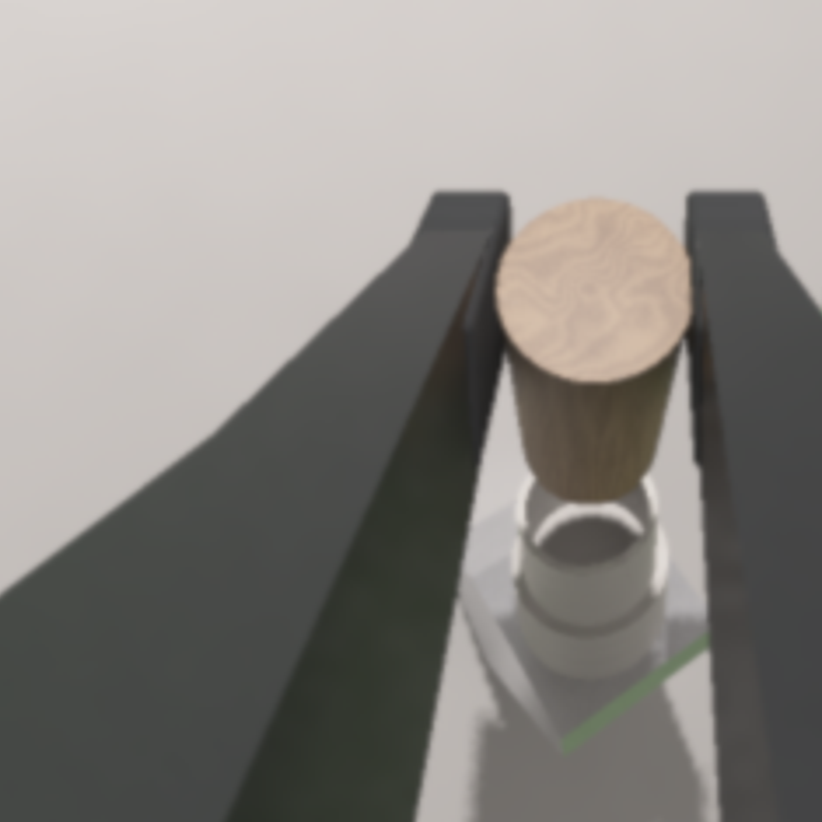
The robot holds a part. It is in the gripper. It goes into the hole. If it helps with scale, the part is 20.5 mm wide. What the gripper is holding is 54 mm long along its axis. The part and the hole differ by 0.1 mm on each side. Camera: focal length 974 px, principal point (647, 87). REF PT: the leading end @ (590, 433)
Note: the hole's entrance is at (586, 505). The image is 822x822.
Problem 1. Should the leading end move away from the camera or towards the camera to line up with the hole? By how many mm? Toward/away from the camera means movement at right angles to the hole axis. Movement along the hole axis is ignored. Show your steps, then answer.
Leading end at (590, 433), hole at (586, 505)
Gap along the axis ≈ 24.6 mm
Pushed straight in, it lands at (595, 525)
Its miss has a component of 20.4 px towards the camera
Scale that way ≈ 5.66 px/mm
Offset = 20.4 / 5.66 = 3.6 mm
Final answer: Away, 3.6 mm
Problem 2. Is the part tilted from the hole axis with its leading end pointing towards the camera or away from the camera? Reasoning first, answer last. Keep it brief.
Leading end at (590, 433)
50 mm back along its center line: (595, 298)
If it were straight, that would be at (576, 176)
The difference has a component of 103.4 px towards the camera
At about 6.18 px/mm, that's 103.4 / 6.18 = 16.7 mm
Its back end leans asin(16.7 / 50) = 20° that way, so its leading end points away from the camera
Final answer: Away
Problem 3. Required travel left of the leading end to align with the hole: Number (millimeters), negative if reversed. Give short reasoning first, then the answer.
Leading end at (590, 433), hole at (586, 505)
Gap along the axis ≈ 24.6 mm
Pushed straight in, it lands at (595, 525)
Its miss has a component of 7.5 px right
Scale that way ≈ 6.09 px/mm
Offset = 7.5 / 6.09 = 1.2 mm
Final answer: +1.2
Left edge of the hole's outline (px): (524, 511)
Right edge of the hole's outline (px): (648, 499)
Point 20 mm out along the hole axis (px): (582, 431)
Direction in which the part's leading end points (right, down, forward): [-0.06, 0.58, 0.81]
